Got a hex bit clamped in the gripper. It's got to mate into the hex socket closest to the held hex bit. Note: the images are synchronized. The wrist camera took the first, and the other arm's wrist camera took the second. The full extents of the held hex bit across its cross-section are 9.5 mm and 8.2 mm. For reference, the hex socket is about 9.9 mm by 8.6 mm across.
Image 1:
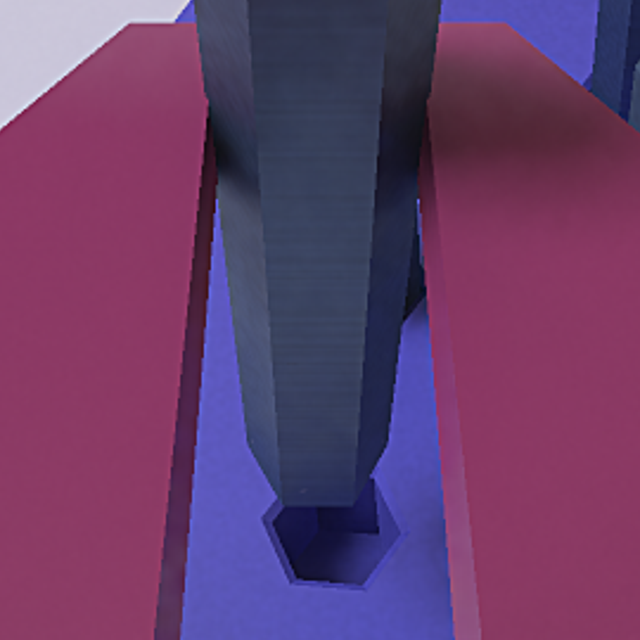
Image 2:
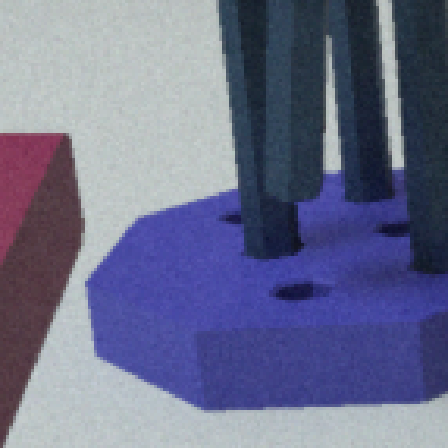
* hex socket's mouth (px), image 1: (335, 524)
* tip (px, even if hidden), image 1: (317, 447)
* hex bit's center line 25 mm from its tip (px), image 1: (317, 320)
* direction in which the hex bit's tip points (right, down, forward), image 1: [0.00, 0.47, 0.88]
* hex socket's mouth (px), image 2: (302, 288)
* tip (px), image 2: (294, 192)
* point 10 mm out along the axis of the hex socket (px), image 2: (296, 228)
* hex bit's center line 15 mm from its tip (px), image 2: (296, 100)
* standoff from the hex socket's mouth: 16.3 mm
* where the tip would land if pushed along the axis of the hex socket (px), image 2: (304, 291)
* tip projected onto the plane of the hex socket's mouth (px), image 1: (331, 544)

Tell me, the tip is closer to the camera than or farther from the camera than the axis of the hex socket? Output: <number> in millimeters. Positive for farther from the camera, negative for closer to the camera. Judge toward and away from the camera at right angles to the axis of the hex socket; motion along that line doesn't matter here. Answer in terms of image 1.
-1.5

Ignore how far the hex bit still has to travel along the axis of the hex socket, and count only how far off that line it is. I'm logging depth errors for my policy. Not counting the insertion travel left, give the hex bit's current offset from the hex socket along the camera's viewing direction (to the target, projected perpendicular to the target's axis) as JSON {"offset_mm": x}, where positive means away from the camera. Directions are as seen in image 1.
{"offset_mm": -1.5}

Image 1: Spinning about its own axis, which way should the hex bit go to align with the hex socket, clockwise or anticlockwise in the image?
It should go clockwise.

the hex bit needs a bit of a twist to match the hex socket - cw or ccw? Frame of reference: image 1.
cw

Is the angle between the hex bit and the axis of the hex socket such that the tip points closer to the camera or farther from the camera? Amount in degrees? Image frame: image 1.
10.3° farther

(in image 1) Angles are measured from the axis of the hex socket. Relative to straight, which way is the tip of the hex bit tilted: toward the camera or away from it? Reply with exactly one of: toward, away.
away

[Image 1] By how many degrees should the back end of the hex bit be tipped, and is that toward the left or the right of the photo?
2.4°, toward the left.

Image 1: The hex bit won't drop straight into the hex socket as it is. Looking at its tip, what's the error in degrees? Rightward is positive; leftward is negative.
-2.4°

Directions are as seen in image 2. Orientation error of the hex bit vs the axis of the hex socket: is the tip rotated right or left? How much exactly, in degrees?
6.6° left

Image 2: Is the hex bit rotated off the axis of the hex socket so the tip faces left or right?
left
